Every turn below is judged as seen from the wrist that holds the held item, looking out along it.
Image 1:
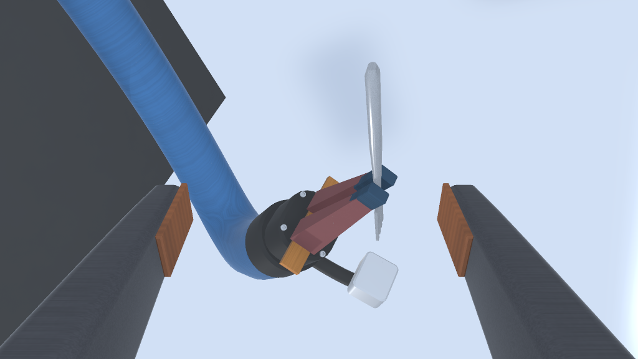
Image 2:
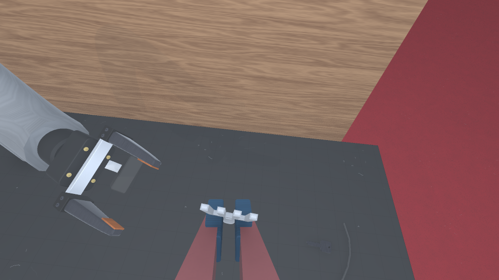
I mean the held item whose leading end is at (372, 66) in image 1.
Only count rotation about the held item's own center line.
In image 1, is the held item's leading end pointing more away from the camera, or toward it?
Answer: Toward
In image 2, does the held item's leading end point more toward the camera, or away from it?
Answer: Away
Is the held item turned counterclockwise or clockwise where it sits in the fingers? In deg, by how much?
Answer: Clockwise, 10°
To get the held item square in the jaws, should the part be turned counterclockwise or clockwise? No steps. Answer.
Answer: Counterclockwise
